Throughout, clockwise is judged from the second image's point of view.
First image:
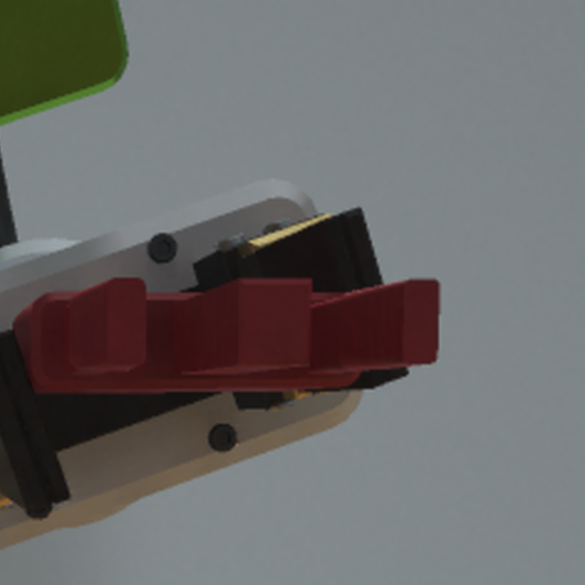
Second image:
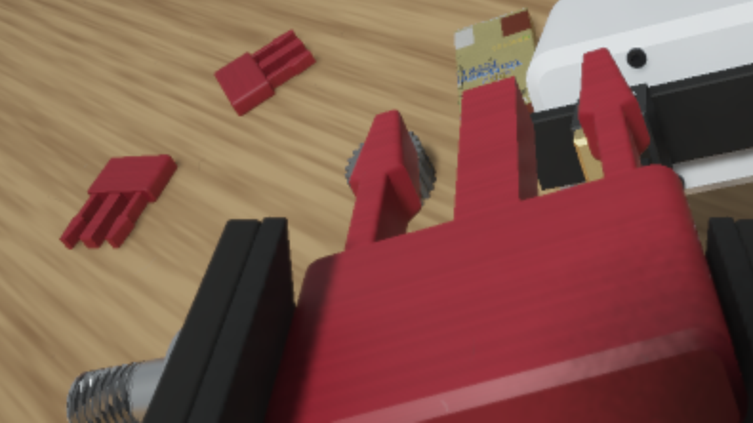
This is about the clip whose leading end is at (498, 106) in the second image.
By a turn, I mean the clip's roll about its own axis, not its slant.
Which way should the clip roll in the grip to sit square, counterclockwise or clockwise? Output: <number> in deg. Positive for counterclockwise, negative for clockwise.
-19

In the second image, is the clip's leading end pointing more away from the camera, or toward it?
away
